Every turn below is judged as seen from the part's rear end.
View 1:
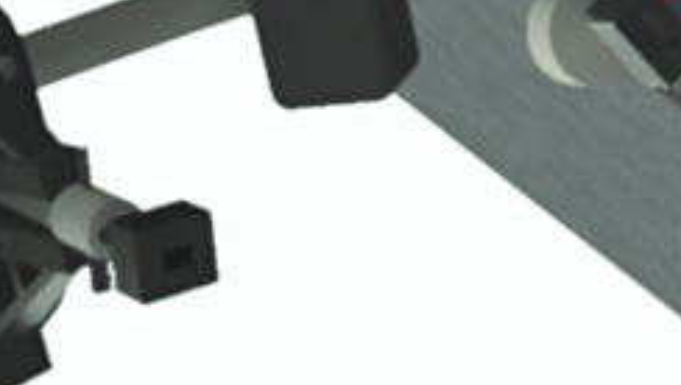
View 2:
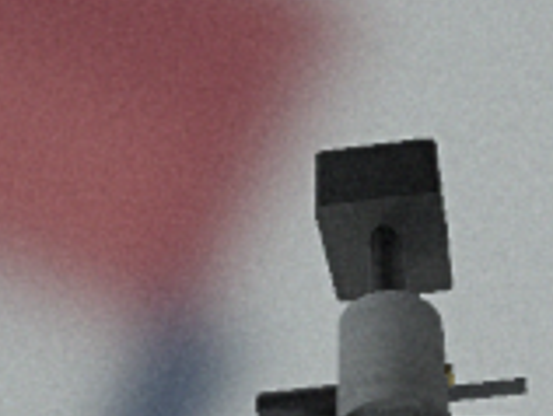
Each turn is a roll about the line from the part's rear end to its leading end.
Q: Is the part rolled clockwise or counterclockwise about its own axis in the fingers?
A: Counterclockwise
